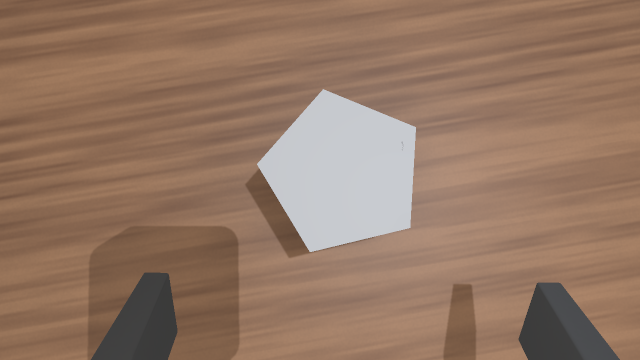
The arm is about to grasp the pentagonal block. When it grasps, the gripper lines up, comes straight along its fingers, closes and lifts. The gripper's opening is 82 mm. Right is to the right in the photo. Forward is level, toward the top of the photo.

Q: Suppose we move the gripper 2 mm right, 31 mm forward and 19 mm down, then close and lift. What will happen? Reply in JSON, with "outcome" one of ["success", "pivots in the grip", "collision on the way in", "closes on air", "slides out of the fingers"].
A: {"outcome": "success"}
